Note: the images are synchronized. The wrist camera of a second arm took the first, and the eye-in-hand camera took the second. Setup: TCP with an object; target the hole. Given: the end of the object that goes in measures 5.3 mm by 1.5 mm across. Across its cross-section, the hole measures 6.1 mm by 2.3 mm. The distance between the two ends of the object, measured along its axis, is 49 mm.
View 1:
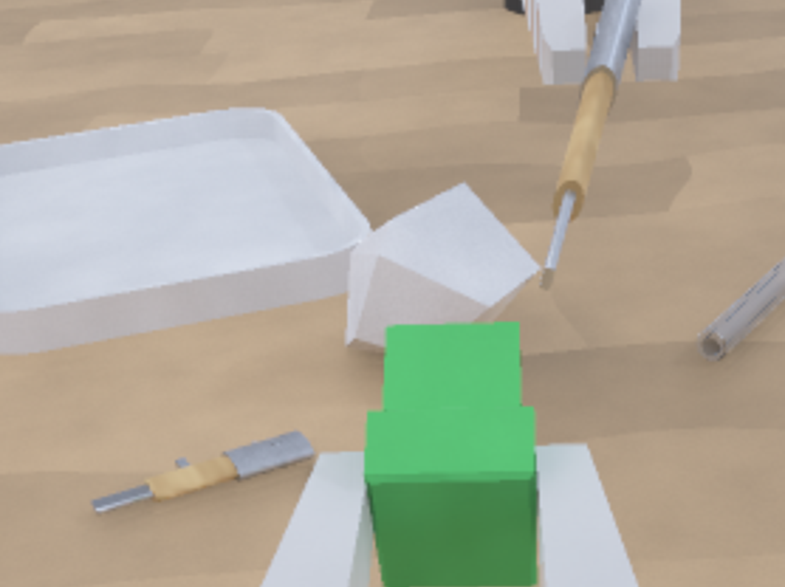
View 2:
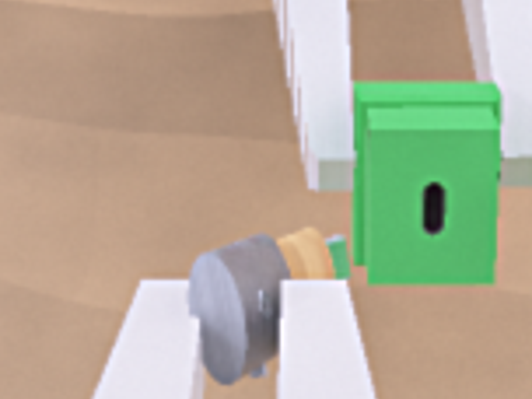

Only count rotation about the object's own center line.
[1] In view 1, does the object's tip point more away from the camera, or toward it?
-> toward
